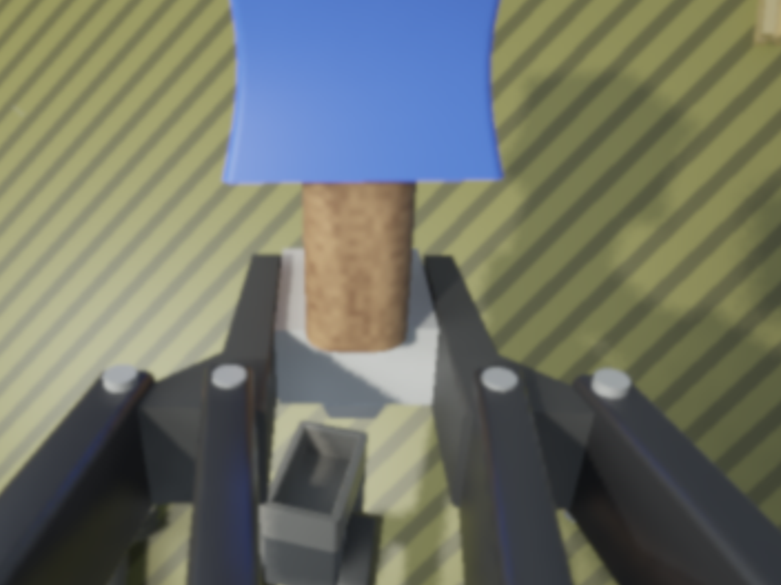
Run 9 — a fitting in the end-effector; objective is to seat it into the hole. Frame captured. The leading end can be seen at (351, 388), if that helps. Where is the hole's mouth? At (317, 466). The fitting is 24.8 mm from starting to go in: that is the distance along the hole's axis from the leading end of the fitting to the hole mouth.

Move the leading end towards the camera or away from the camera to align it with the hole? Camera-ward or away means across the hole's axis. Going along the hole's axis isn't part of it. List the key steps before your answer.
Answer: Leading end at (351, 388), hole at (317, 466)
Gap along the axis ≈ 24.8 mm
Pushed straight in, it lands at (347, 481)
Its miss has a component of 13.7 px towards the camera
Scale that way ≈ 3.26 px/mm
Offset = 13.7 / 3.26 = 4.2 mm
So: Away
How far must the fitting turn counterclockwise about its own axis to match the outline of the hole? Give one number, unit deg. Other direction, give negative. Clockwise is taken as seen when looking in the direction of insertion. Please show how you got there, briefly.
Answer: Across its leading end, its midline runs from (328, 388) to (373, 388)
Matched to the hole, that would run from (329, 384) to (373, 391)
So it's rolled about 15° counterclockwise
So: -15
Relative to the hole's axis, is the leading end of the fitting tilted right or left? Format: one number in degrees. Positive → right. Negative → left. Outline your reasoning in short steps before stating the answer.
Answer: Leading end at (351, 388)
50 mm back along its center line: (355, 138)
If it were straight, that would be at (360, 138)
The difference has a component of 5.0 px left
At about 6.25 px/mm, that's 5.0 / 6.25 = 0.8 mm
Its rear end leans asin(0.8 / 50) = 1° that way, so its leading end points right
So: 1
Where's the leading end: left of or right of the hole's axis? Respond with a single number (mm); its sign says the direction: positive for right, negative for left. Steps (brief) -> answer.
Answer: Leading end at (351, 388), hole at (317, 466)
Gap along the axis ≈ 24.8 mm
Pushed straight in, it lands at (347, 481)
Its miss has a component of 30.0 px right
Scale that way ≈ 4.65 px/mm
Offset = 30.0 / 4.65 = 6.5 mm
So: 6.5
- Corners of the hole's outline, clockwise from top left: (306, 426), (358, 436), (331, 513), (272, 500)
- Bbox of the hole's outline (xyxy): [272, 426, 358, 513]
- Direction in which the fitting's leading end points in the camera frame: [0.02, 0.86, 0.52]
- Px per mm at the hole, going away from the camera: 3.2
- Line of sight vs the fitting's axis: 53 degrees
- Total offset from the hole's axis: 7.7 mm
